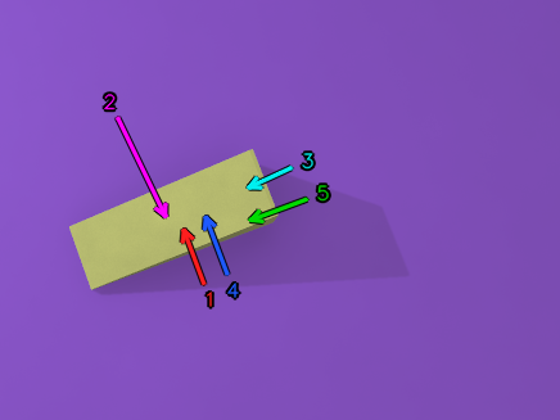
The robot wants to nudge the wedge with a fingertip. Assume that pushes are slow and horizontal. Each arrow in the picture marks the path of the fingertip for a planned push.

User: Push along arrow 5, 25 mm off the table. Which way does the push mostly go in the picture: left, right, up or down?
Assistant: left

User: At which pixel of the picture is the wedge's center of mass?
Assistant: (196, 213)

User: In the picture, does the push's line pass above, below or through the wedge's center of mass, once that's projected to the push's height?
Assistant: Below it

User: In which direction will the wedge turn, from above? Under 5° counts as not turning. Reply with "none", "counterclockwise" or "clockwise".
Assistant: clockwise
